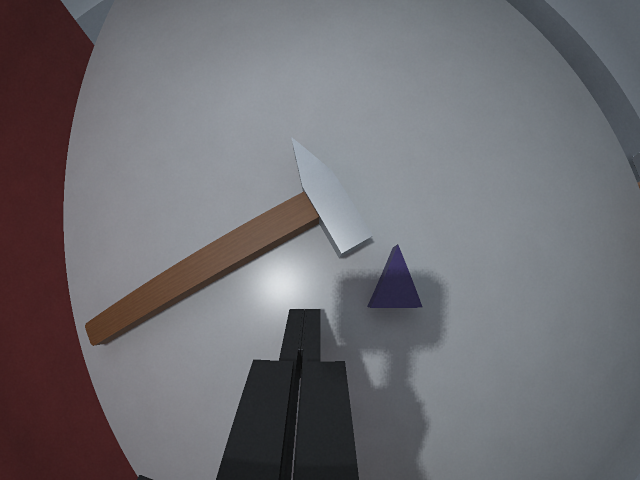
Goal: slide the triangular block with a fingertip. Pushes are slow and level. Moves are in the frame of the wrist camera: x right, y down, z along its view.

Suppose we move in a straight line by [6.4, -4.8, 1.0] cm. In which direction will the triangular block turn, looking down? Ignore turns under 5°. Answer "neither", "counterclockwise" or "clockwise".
clockwise
